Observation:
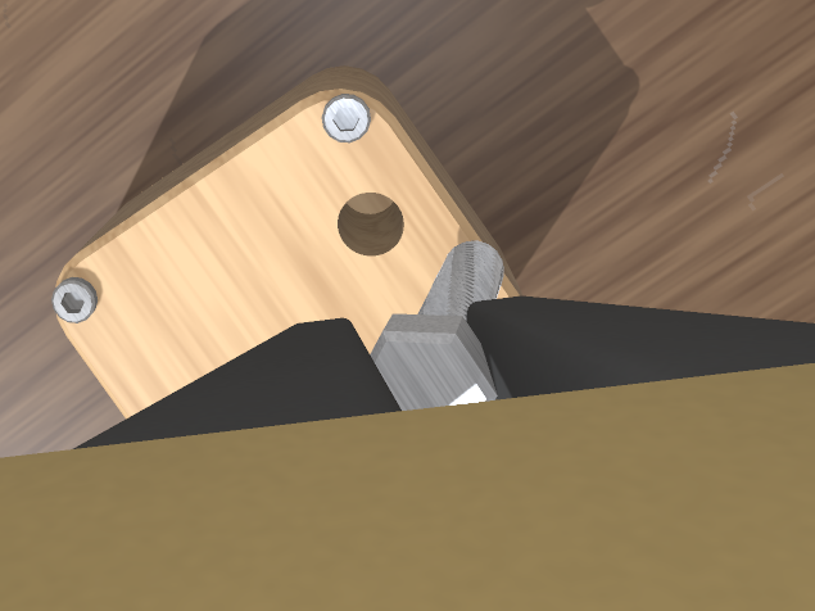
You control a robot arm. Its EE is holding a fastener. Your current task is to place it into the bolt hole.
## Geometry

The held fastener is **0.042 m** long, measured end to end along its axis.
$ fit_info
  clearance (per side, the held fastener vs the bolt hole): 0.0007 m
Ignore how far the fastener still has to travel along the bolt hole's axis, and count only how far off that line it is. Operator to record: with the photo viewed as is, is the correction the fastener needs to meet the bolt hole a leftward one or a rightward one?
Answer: Leftward

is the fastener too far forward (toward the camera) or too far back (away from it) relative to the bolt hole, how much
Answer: too far back, 7.7 mm

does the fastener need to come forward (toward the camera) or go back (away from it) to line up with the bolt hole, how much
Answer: forward, 7.7 mm

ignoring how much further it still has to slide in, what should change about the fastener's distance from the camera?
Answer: make it closer

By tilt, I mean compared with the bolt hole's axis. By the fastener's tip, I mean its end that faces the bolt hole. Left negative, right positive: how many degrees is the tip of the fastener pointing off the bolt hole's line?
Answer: 13°

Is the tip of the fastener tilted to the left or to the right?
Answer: The tip is tilted to the right.

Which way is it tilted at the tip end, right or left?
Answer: right
